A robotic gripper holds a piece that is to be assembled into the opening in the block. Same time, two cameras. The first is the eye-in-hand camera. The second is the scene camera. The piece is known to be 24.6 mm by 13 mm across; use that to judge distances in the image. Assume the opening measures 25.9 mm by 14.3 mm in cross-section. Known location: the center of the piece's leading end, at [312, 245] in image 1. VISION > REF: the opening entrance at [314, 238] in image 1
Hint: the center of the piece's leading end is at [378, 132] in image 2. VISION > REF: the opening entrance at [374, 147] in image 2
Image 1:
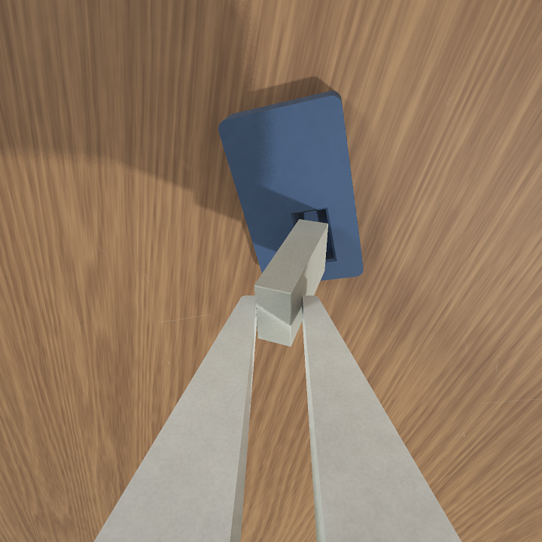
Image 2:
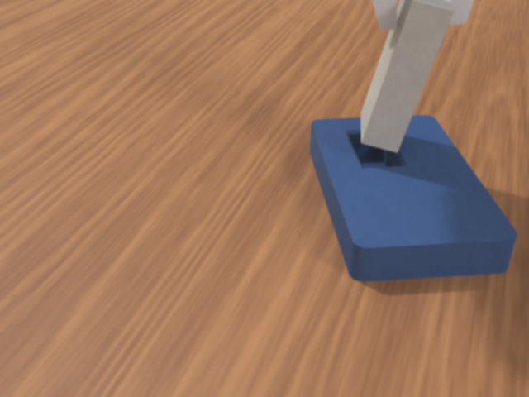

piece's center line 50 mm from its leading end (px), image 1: [273, 316]
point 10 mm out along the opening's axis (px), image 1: [313, 248]
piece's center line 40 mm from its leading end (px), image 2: [417, 26]
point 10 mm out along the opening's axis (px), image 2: [377, 122]
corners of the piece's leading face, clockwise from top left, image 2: [360, 113], [393, 122], [397, 153], [360, 143]
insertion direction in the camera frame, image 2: [0.00, 0.83, 0.56]
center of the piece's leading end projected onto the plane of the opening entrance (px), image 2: [376, 146]
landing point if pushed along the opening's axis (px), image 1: [313, 239]
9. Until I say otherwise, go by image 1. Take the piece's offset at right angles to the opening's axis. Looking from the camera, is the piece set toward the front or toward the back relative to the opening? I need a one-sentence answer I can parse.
It is set toward the back.
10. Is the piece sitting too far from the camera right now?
Yes
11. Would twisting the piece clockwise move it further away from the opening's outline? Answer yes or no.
Yes
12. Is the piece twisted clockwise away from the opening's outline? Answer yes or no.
Yes
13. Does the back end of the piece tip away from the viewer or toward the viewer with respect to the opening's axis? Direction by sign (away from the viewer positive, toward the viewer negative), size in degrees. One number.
2
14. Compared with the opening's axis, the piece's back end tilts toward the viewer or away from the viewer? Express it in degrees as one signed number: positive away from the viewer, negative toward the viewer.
2
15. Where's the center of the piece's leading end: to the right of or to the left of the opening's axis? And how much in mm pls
left, 0.6 mm
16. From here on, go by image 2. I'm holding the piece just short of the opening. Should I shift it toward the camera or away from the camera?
I should shift it toward the camera.
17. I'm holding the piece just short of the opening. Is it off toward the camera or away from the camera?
It's off away from the camera.
